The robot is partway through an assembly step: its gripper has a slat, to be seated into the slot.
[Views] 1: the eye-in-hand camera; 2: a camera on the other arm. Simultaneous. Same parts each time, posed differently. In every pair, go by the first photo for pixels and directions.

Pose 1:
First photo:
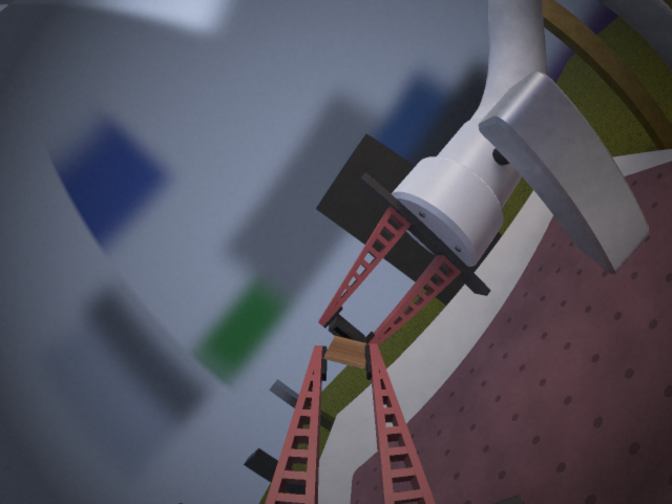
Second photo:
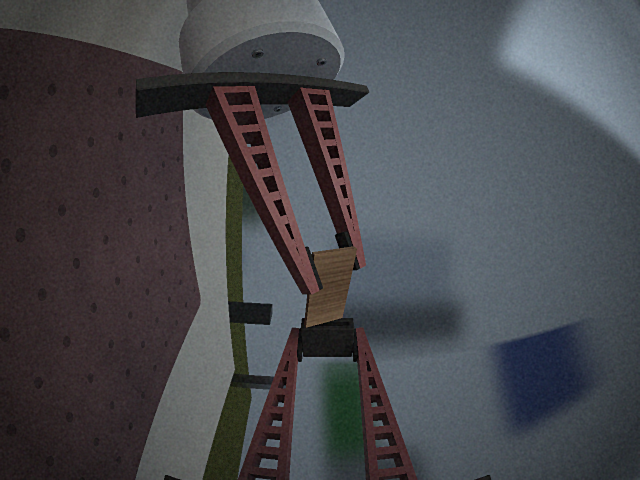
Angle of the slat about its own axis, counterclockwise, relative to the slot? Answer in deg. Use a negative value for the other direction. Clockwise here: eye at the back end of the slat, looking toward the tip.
28

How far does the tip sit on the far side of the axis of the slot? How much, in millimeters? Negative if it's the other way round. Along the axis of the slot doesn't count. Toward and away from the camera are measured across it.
1.4

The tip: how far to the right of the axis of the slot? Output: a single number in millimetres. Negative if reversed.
1.5
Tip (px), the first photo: (350, 341)
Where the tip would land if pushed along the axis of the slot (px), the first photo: (350, 340)

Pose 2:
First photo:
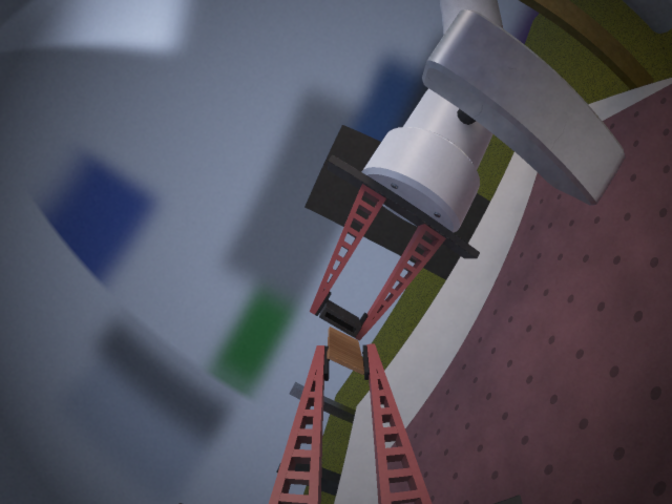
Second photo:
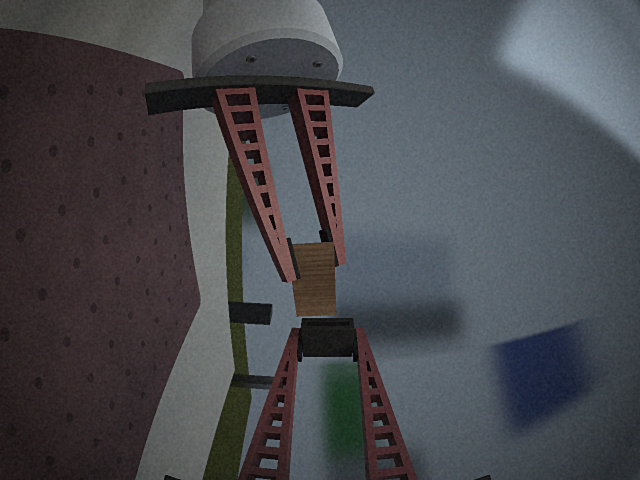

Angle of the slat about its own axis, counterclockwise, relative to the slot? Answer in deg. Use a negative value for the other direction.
2

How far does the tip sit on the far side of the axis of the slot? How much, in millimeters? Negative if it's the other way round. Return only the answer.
8.4

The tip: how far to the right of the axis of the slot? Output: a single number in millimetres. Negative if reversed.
1.7
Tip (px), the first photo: (343, 335)
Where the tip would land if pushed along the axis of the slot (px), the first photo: (343, 334)

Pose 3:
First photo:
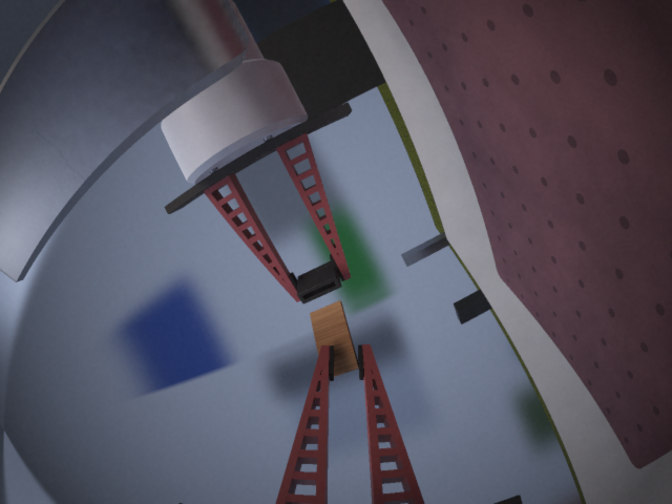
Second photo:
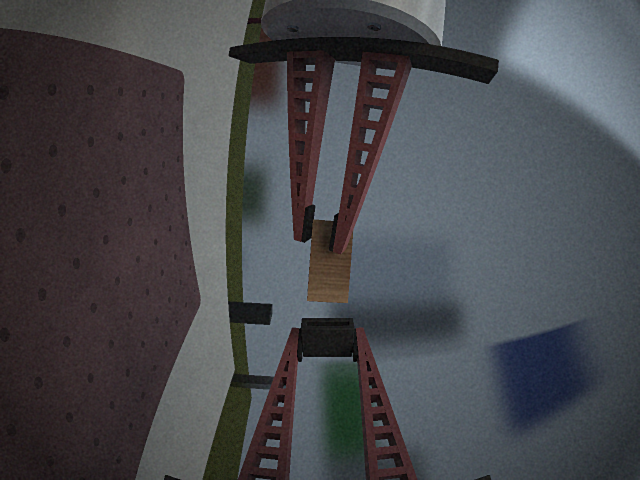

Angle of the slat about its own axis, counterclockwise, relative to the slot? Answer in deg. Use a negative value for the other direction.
5

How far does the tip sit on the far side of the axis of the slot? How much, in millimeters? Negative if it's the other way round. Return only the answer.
6.4

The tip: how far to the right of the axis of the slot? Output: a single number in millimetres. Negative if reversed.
2.7
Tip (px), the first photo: (325, 307)
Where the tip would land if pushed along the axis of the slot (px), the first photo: (324, 299)

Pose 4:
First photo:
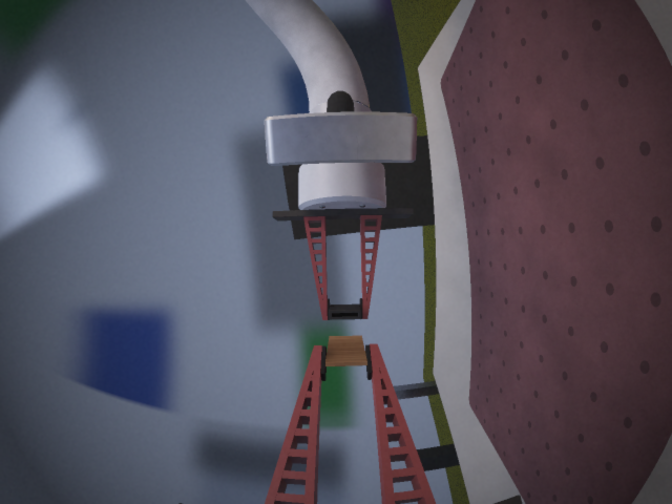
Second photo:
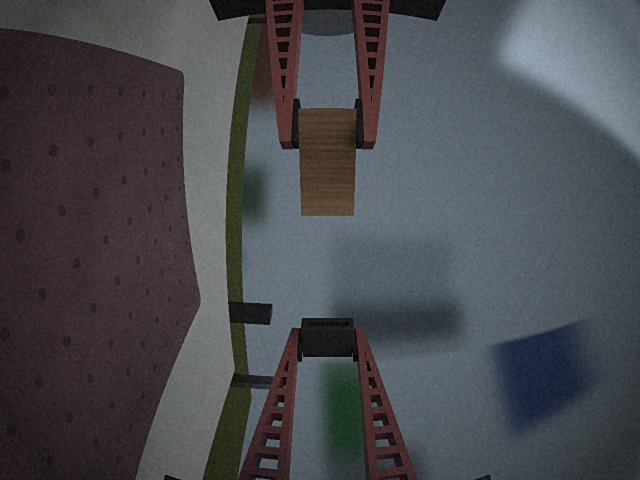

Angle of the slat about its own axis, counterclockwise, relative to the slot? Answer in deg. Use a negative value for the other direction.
0

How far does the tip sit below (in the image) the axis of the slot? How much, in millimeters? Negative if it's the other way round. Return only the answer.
0.0

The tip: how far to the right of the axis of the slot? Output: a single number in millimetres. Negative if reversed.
0.0
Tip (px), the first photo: (345, 337)
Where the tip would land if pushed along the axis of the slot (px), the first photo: (345, 314)

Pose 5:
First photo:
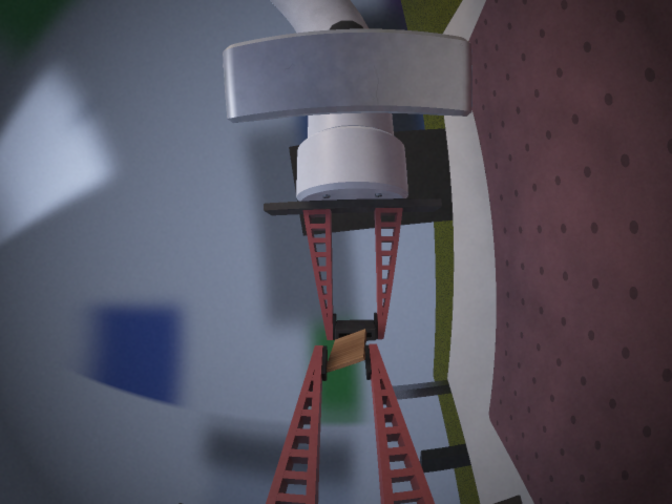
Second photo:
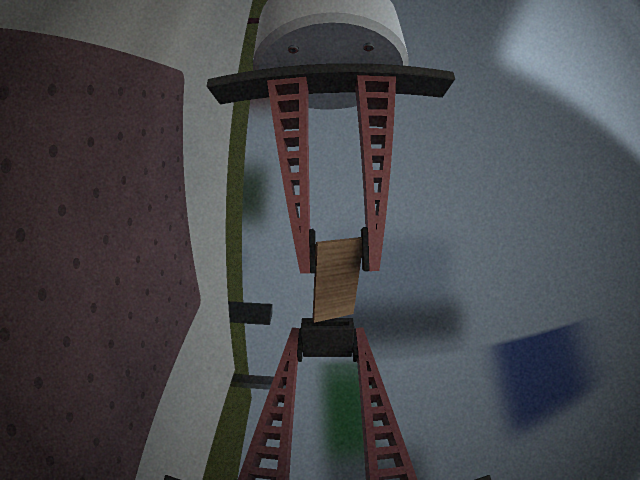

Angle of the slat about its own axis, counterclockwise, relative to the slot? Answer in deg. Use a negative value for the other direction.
22

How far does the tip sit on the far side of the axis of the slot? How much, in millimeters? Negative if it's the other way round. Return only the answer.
-1.9

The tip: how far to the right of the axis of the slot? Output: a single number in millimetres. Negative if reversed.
-2.9
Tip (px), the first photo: (350, 335)
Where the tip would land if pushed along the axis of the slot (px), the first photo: (351, 332)

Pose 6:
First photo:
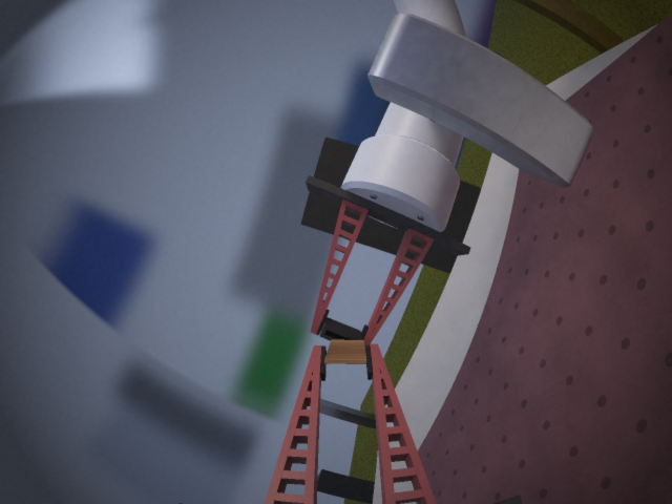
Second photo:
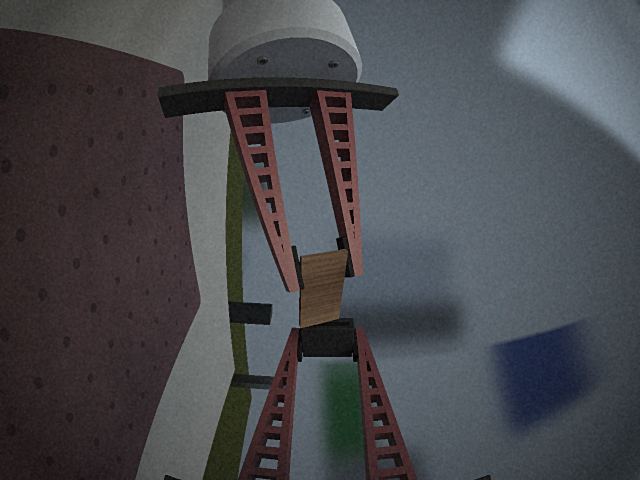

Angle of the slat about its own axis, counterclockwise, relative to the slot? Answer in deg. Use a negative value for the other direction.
23

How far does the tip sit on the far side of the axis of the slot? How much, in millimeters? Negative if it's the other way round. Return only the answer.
1.9

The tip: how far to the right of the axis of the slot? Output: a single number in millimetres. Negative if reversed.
3.8
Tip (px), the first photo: (347, 341)
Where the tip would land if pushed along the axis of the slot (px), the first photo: (347, 341)
